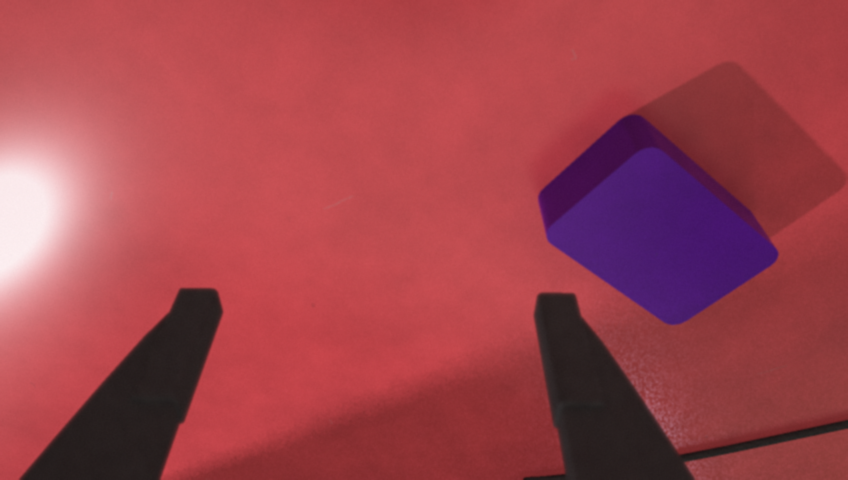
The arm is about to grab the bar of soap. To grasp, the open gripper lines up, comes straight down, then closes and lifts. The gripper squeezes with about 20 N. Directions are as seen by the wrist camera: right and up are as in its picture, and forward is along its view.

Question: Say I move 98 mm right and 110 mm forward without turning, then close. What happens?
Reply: It slips out as the fingers close.

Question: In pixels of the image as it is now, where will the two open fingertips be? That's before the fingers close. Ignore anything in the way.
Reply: (556, 274) and (732, 276)

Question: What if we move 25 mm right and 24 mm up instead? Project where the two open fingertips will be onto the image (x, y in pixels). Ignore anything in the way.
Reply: (333, 193) and (647, 197)
